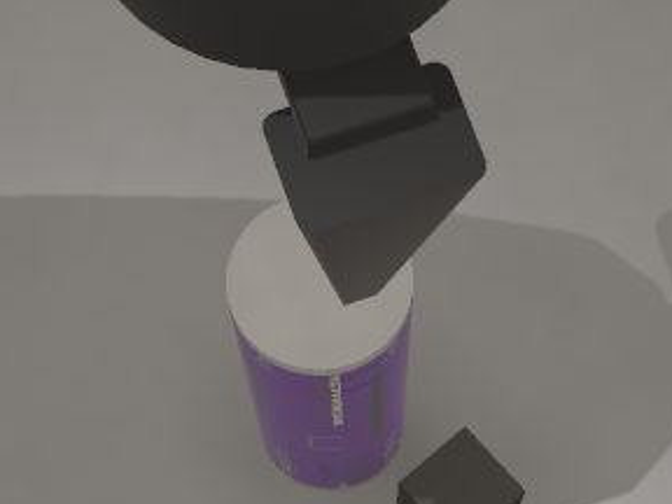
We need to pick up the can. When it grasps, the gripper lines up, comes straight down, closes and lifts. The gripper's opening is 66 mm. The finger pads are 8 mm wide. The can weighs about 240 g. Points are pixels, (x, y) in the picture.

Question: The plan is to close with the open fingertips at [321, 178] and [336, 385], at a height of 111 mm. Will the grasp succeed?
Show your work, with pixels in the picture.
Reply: Way in: a finger hits the can at [348, 362].
Answer: No.
